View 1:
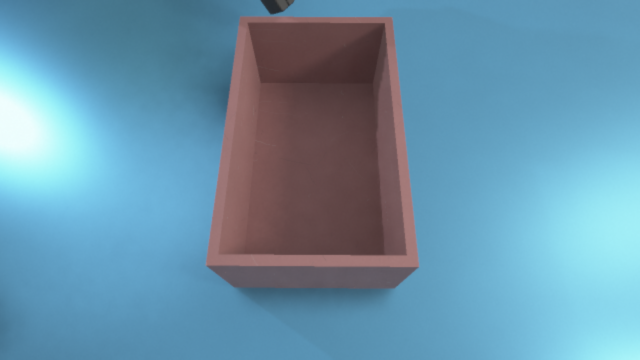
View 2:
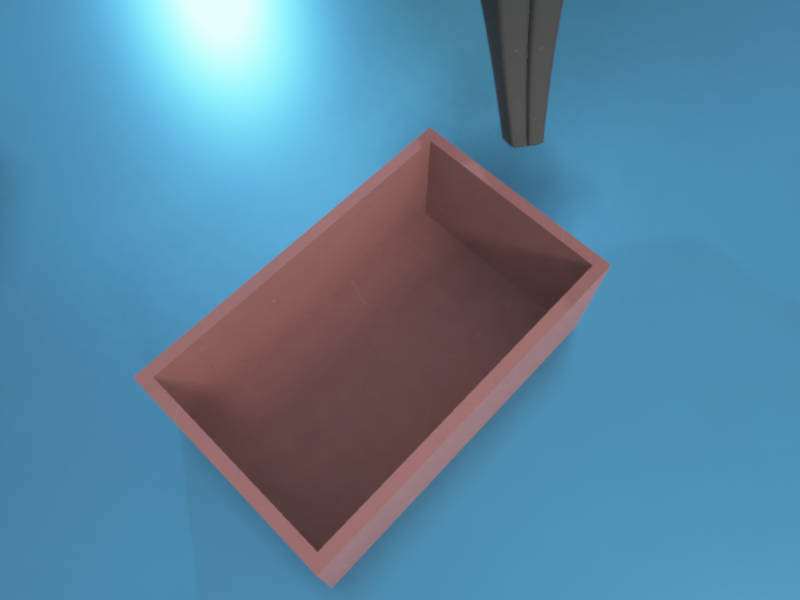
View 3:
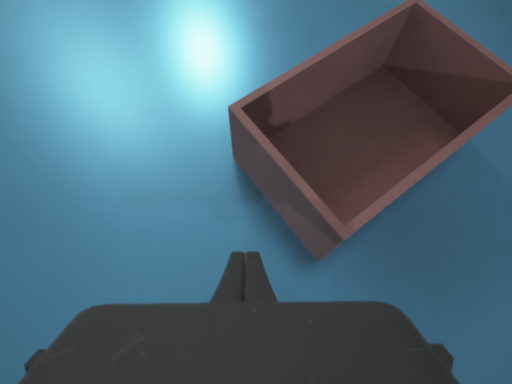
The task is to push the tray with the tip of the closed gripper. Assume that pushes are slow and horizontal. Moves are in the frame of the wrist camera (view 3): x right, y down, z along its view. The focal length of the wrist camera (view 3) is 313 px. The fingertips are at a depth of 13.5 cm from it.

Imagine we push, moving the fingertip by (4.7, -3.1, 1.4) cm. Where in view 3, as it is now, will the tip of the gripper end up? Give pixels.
(344, 193)

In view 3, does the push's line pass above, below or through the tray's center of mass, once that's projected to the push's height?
Below it

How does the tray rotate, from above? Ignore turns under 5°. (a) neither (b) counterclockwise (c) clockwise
b
